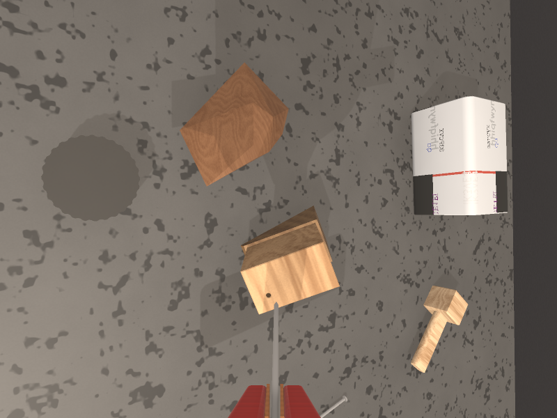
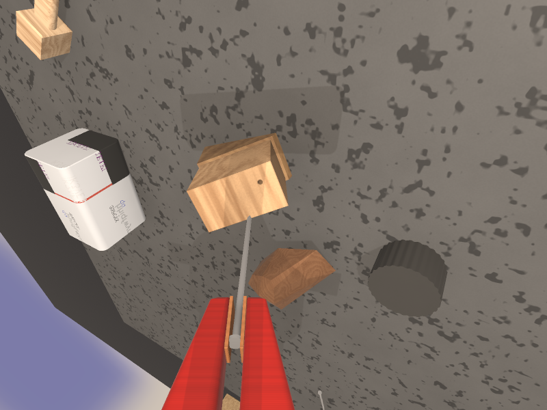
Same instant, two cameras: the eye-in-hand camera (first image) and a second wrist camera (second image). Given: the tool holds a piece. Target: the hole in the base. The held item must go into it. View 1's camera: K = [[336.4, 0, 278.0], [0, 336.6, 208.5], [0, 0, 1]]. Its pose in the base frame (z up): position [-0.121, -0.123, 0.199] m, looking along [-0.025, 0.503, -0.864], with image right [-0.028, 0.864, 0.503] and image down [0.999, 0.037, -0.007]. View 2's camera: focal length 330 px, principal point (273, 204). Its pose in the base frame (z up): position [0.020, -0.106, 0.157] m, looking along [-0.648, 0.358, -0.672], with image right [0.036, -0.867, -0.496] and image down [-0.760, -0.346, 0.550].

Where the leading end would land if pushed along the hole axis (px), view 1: (276, 282)
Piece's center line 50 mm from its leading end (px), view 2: (241, 290)
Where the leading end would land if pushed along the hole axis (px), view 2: (251, 195)
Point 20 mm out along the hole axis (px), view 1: (267, 315)
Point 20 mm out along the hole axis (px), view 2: (258, 199)
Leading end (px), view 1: (276, 302)
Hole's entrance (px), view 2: (260, 182)
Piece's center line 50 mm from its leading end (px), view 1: (275, 378)
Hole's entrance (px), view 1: (268, 295)
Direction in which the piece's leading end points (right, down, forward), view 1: [0.00, -0.21, 0.98]
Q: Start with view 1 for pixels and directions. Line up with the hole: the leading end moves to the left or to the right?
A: Left
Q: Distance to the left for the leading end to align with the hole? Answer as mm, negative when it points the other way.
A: +4.0
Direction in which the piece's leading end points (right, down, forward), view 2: [-0.01, -0.45, 0.89]
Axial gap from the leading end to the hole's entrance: 21.1 mm
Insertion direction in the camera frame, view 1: [0.00, -0.21, 0.98]
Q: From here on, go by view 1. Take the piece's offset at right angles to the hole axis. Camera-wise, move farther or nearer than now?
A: Farther
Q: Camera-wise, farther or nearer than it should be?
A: Nearer
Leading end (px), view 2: (249, 215)
